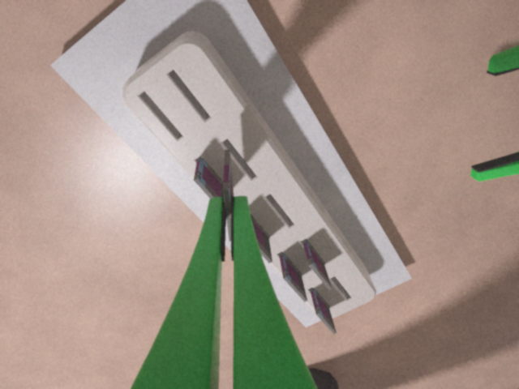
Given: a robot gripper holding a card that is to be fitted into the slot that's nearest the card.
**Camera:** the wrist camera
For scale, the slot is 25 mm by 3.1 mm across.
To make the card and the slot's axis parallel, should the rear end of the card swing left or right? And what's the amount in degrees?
0.5 deg right

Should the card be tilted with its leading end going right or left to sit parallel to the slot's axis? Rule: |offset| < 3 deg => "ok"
ok

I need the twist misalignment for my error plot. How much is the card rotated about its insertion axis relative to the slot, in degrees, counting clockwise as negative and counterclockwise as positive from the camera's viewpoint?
-31.1°

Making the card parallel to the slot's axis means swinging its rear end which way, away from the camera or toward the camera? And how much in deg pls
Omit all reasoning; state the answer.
0.1 deg away

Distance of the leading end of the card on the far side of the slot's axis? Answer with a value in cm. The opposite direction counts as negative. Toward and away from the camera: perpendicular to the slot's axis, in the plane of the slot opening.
-0.16

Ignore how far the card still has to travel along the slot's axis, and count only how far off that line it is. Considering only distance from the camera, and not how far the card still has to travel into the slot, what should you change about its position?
Move it farther from the camera

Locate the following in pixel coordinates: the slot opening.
(240, 160)

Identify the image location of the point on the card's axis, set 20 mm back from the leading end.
(229, 198)

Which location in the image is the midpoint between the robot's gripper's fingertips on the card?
(228, 200)

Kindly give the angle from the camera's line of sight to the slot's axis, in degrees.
27.1

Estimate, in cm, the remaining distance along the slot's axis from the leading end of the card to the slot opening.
1.60 cm

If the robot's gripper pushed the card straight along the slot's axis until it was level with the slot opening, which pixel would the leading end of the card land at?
(229, 157)

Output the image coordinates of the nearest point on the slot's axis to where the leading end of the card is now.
(241, 176)
